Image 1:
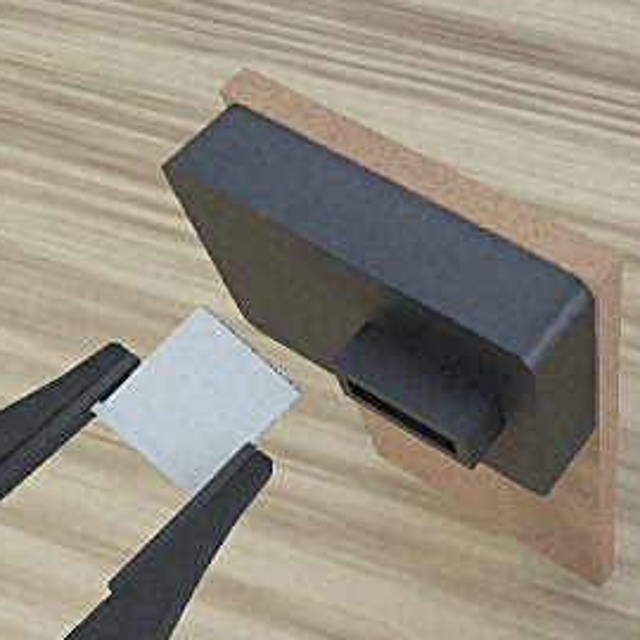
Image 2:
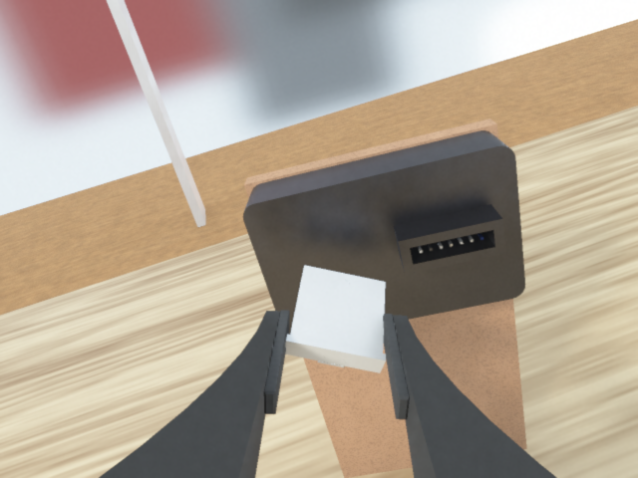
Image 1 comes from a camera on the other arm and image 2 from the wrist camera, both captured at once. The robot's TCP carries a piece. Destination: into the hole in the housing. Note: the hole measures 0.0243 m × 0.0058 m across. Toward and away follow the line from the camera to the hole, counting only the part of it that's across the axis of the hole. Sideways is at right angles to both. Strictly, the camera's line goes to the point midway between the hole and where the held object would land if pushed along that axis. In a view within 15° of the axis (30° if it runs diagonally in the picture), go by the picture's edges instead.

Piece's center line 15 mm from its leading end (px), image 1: [196, 408]
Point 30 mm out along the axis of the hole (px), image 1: [290, 549]
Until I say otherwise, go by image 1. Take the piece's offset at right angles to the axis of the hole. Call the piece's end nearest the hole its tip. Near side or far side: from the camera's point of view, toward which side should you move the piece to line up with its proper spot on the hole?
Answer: Near side
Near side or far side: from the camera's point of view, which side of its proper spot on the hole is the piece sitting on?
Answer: Far side
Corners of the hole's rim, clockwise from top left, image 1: [345, 377], [453, 441], [457, 456], [352, 393]
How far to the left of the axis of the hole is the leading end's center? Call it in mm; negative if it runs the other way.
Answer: +27.9
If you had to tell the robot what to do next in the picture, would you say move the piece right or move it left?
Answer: I'd say move it right.
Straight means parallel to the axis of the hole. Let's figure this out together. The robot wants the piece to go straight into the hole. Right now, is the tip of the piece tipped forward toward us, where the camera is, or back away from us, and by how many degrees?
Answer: Forward toward us, 17 degrees.
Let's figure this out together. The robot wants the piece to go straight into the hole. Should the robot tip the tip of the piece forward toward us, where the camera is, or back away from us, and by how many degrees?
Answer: Back away from us, 17 degrees.
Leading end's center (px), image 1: [253, 349]
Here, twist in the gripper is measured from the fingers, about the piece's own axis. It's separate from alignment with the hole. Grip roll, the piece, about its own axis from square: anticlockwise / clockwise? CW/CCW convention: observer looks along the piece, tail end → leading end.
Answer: Clockwise
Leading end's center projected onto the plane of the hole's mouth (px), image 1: [264, 337]
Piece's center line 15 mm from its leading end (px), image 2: [338, 319]
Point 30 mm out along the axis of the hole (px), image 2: [482, 306]
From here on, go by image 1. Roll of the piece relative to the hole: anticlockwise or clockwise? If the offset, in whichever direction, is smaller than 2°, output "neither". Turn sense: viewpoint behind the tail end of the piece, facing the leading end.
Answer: Clockwise
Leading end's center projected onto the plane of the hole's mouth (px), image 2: [342, 273]
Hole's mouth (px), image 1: [401, 416]
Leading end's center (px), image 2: [343, 279]
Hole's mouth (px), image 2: [452, 247]
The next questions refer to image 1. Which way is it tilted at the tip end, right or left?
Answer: right
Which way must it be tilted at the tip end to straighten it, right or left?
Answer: left
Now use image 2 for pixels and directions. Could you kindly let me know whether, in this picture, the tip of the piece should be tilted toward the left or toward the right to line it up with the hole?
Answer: The tip should be tilted toward the left.
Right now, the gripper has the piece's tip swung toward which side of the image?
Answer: Right
